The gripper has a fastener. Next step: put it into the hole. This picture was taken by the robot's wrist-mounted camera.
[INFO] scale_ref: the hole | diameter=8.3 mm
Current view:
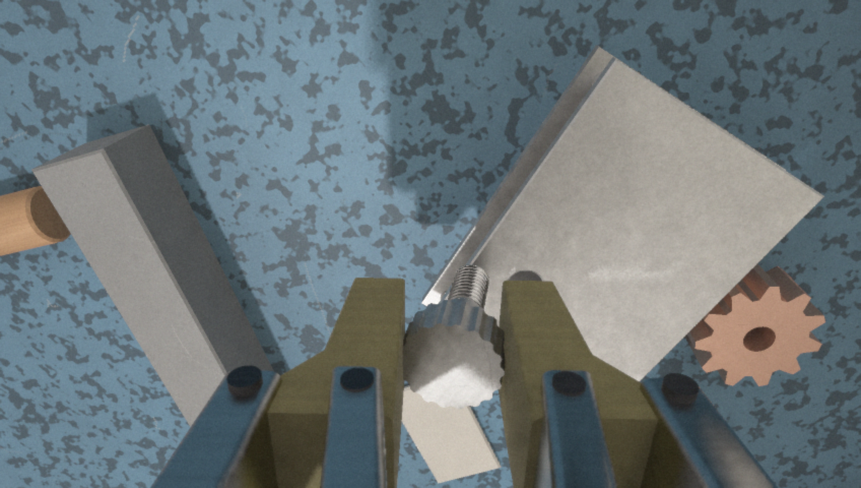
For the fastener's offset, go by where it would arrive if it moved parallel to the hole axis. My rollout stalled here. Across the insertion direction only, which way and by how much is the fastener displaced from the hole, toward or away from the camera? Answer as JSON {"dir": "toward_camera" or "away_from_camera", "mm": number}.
{"dir": "toward_camera", "mm": 4.6}

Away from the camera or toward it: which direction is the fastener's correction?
Away from the camera.

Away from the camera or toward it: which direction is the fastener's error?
Toward the camera.

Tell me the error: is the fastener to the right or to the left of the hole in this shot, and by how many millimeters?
To the left, 11.8 millimeters

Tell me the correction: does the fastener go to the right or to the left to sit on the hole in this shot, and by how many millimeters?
To the right, 11.8 millimeters

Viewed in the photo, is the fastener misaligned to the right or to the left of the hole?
Left

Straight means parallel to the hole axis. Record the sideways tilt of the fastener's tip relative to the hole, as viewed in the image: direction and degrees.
Right, 7°
